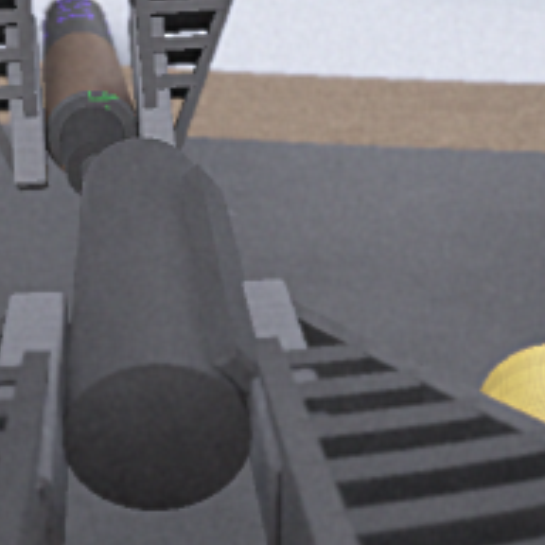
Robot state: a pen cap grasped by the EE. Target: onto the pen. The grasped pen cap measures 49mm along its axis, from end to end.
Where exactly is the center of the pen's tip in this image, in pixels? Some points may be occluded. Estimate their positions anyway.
(102, 196)

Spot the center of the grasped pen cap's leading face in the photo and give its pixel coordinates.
(141, 192)

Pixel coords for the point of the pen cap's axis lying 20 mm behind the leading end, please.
(146, 269)

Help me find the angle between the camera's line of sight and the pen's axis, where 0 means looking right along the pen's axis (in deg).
23.2°

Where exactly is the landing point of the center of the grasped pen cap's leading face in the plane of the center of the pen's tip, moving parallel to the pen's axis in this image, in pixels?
(132, 157)

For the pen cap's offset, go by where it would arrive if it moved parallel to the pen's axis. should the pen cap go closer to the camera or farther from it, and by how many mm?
farther from the camera, 5 mm

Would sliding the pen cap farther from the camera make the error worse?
No

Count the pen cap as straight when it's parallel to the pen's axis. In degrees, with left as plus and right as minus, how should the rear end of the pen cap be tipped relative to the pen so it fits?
-4.6°

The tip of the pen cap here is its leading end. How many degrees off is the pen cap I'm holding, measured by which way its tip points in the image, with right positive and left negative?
4.6°
